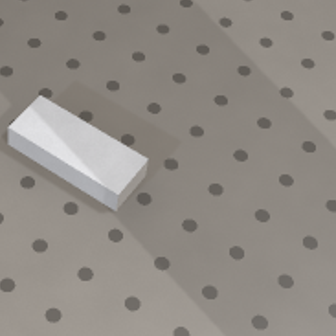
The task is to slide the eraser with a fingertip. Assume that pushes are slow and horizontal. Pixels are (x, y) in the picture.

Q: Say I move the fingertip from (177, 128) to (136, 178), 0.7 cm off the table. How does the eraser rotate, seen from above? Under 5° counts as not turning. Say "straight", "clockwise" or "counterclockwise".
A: clockwise

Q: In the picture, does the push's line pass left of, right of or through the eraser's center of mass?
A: Right of it

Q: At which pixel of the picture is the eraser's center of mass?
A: (77, 151)

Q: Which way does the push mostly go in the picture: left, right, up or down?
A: down
